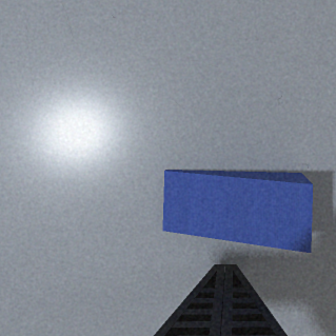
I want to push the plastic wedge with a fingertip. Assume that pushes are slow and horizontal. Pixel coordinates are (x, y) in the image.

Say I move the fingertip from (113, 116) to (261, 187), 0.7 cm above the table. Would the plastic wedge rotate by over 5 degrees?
No
